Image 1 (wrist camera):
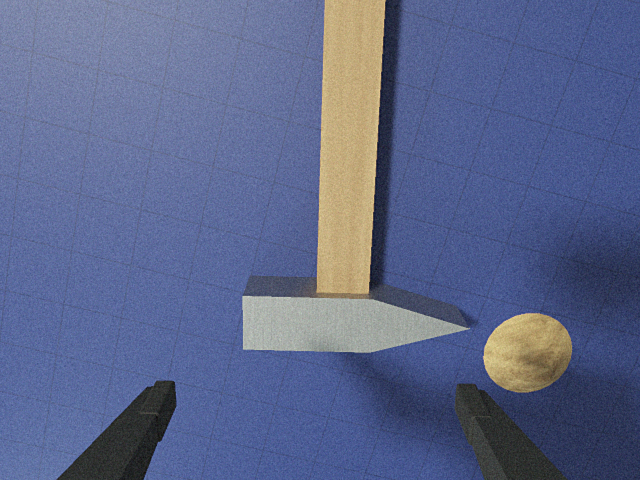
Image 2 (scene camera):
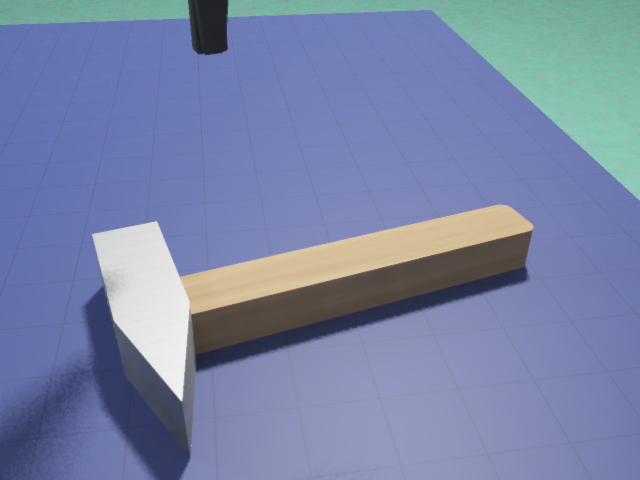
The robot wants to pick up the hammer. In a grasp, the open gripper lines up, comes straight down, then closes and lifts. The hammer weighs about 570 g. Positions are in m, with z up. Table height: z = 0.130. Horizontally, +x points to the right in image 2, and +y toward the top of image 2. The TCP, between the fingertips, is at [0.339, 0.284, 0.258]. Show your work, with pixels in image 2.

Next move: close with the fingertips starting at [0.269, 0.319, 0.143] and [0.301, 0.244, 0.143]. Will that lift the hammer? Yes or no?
Open fingertips: [62, 238] and [86, 351]
Their height above the table: 0.013 m
Way in: clear.
Between the pads: nothing. They close 0.009 m to the side of it.
Answer: No
